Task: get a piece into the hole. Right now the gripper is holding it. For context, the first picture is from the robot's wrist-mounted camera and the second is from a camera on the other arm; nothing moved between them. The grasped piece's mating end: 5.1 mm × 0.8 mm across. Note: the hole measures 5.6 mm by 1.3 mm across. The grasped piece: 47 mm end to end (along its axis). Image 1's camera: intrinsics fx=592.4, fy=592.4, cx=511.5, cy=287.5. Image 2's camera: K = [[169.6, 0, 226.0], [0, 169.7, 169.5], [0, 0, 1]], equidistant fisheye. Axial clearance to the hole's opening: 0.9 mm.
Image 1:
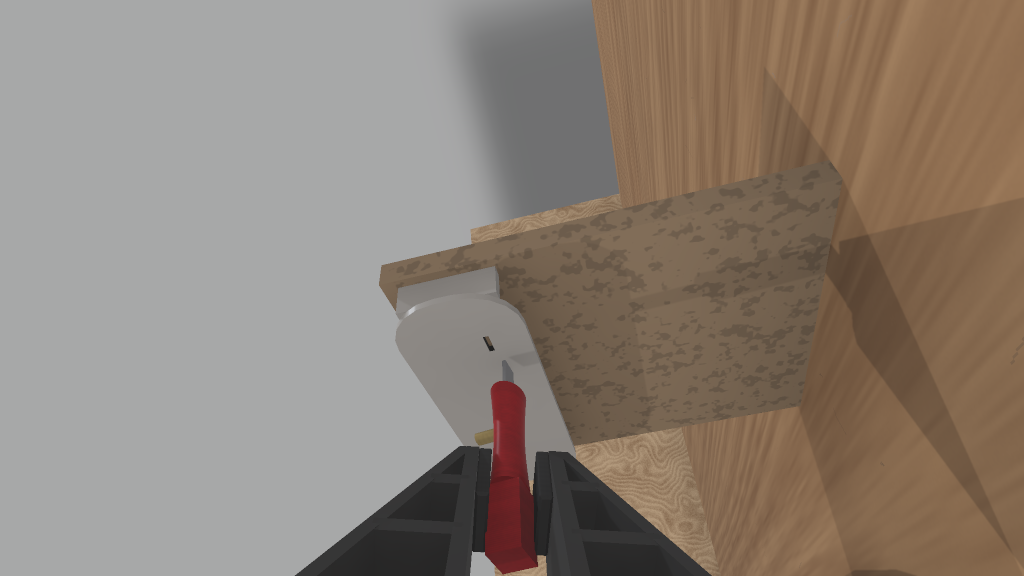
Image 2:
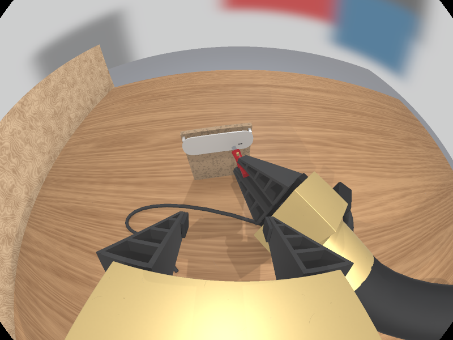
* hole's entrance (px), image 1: [489, 343]
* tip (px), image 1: [507, 366]
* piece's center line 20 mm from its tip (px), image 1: [509, 436]
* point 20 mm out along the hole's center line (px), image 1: [491, 421]
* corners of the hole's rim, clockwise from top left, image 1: [482, 337], [488, 336], [495, 350], [489, 351]
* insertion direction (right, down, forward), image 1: [-0.06, -0.73, 0.68]
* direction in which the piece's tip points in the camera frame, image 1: [-0.02, -0.63, 0.78]
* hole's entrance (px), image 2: [240, 143]
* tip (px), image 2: [233, 146]
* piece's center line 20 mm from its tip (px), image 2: [238, 157]
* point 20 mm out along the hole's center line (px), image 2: [243, 155]
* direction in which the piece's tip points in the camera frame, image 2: [-0.28, -0.76, 0.59]
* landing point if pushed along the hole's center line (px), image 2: [233, 145]
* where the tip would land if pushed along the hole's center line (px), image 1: [507, 363]

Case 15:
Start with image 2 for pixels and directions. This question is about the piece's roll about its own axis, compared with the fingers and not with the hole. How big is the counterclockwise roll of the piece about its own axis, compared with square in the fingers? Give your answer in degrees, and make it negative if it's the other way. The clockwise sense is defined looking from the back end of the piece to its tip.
26

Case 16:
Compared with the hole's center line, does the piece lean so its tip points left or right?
left

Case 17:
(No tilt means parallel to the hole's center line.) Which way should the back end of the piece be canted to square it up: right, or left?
It should be canted left.

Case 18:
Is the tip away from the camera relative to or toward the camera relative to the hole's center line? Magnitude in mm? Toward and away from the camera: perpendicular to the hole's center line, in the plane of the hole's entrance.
0 mm

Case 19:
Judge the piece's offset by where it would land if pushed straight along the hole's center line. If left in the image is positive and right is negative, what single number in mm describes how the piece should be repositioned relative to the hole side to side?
-9 mm

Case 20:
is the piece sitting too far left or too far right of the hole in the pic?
too far left

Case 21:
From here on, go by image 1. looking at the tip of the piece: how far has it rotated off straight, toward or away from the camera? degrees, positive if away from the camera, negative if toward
+8°
